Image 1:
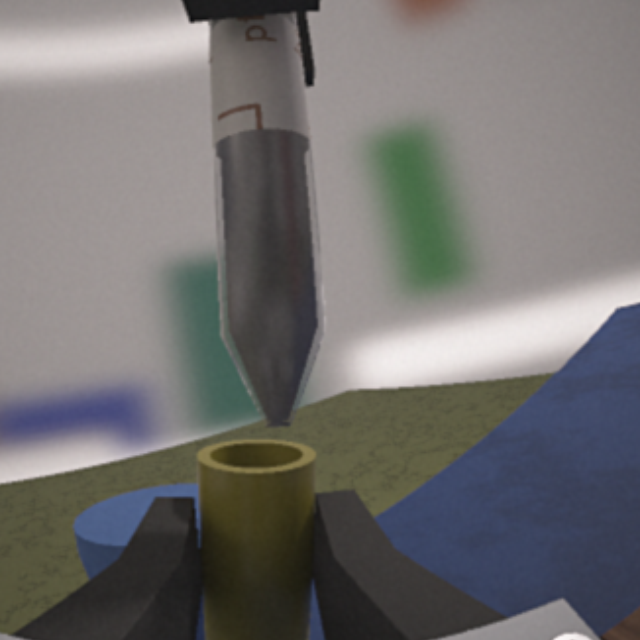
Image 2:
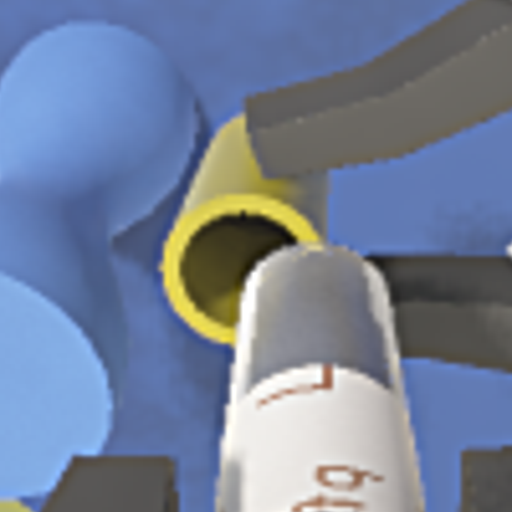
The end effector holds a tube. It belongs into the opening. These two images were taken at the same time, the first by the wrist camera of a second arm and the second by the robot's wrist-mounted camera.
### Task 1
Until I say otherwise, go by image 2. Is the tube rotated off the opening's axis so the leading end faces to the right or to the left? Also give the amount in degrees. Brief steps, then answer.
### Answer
Leading end at (314, 260)
30 mm back along its center line: (317, 383)
If it were straight, that would be at (307, 372)
The difference has a component of 11.1 px to the right
At about 11.29 px/mm, that's 11.1 / 11.29 = 1.0 mm
Its rear end leans asin(1.0 / 30) = 2° that way, so its leading end points to the left
Answer: 2° left
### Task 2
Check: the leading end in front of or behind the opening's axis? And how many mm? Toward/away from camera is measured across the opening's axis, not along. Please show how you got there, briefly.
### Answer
Image 2: leading end at (314, 260), opening at (244, 271)
Image 1: leading end at (278, 424), opening at (256, 454)
Let g be the gap along the axis, d the offset away from image 2's camera, and s the offset to the right in image 2
s ≈ 7.9 mm
In image 2 it looks -2.9 mm out along the axis: 0.36 g + 0.93 d - 0.07 s = -2.9
In image 1 it looks 4.3 mm out along the axis: 0.96 g + 0.07 d - 0.28 s = 4.3
Solving: g = 7.2 mm, d = -5.3 mm
Answer: 5.3 mm in front
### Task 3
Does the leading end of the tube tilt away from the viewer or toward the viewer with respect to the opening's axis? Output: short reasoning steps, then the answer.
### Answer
Leading end at (314, 260)
30 mm back along its center line: (317, 383)
If it were straight, that would be at (307, 372)
The difference has a component of 10.2 px away from the viewer
At about 9.9 px/mm, that's 10.2 / 9.9 = 1.0 mm
Its rear end leans asin(1.0 / 30) = 2° that way, so its leading end points toward the viewer
Answer: Toward
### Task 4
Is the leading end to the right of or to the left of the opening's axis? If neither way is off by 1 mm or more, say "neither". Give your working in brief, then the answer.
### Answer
Leading end at (314, 260), opening at (244, 271)
Gap along the axis ≈ 7.1 mm
Pushed straight in, it lands at (315, 240)
Its miss has a component of 66.2 px to the right
Scale that way ≈ 8.4 px/mm
Offset = 66.2 / 8.4 = 7.9 mm
Answer: Right
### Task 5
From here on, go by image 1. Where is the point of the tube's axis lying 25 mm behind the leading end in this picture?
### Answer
(269, 253)
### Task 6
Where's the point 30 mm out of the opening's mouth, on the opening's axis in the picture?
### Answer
(254, 275)
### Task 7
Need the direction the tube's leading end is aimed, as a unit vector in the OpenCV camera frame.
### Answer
[0.05, 0.99, -0.13]
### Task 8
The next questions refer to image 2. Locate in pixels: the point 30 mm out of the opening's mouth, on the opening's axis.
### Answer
(220, 377)
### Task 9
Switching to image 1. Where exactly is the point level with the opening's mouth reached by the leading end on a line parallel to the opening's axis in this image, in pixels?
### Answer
(278, 470)
